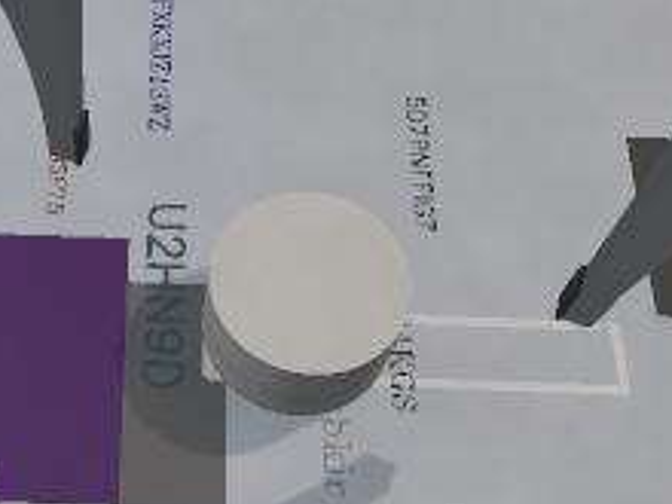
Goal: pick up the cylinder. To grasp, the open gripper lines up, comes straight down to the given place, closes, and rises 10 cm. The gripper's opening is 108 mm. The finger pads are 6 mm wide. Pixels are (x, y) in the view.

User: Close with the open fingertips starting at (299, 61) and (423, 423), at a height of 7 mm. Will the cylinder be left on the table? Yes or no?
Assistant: Yes
